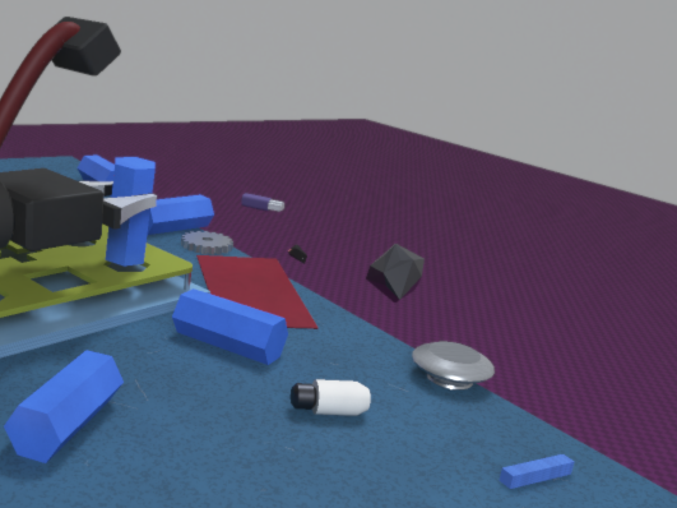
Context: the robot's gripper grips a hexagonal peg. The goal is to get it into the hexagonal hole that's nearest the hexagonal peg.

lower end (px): (124, 257)
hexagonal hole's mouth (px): (127, 264)
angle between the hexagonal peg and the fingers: 90 degrees
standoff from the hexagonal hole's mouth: 6 mm
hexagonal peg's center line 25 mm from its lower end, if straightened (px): (126, 226)
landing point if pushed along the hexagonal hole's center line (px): (124, 264)
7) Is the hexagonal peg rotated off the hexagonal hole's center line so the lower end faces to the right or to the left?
left
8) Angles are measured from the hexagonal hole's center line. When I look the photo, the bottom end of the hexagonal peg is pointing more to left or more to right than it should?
left
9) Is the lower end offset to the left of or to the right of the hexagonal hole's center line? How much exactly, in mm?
2 mm left
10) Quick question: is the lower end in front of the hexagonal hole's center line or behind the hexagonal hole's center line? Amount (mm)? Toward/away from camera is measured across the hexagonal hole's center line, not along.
Unclear from this view: somewhere between 6 mm in front and 6 mm behind. A closer look or another angle would help.
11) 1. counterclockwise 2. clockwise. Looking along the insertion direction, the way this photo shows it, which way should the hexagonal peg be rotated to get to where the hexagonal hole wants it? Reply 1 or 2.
2
